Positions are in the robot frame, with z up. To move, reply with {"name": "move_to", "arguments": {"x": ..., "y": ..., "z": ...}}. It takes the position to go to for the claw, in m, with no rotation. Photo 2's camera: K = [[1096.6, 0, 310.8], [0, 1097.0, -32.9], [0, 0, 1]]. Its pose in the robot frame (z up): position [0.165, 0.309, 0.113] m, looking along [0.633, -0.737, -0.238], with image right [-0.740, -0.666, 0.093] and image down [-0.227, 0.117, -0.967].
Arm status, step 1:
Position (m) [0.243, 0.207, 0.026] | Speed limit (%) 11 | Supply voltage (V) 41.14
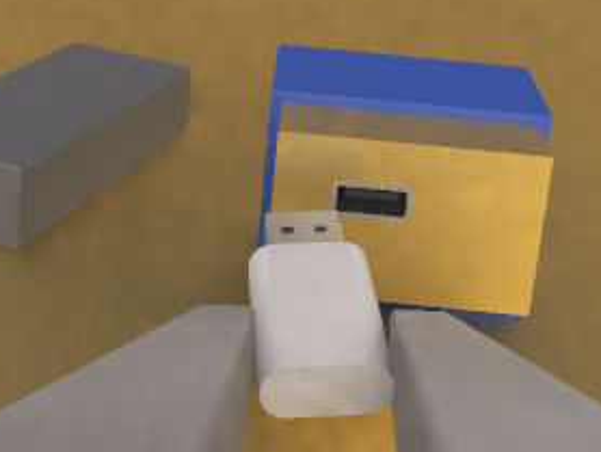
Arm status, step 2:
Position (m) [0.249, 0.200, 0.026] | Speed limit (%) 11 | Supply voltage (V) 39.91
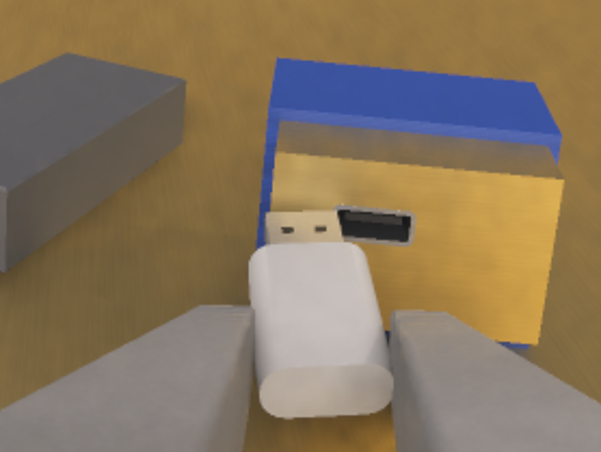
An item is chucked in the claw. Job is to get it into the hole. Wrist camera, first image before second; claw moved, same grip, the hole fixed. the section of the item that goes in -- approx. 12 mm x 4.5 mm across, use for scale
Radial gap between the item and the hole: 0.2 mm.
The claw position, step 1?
[0.243, 0.207, 0.026]
